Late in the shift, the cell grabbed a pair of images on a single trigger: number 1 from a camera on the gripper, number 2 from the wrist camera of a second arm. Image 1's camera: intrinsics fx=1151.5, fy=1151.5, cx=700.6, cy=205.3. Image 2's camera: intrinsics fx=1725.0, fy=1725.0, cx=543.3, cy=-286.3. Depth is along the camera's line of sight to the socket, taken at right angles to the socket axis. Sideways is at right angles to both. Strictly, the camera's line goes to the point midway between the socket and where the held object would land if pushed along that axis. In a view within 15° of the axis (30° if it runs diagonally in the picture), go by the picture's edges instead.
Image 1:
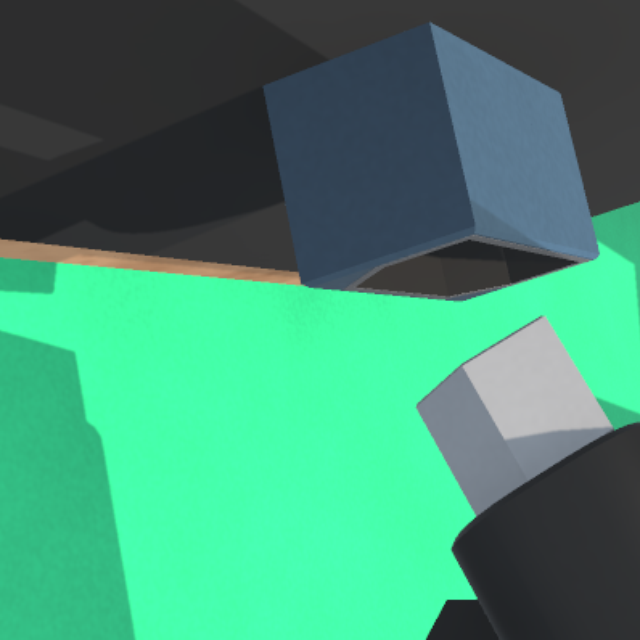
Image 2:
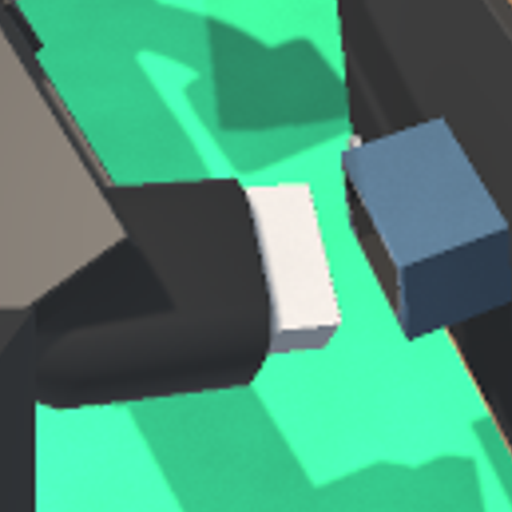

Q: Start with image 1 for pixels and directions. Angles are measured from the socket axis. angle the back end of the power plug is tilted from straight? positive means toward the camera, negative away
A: +9°
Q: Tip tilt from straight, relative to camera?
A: 9° away from the camera.
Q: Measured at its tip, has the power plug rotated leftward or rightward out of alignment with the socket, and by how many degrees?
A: Leftward, 17°
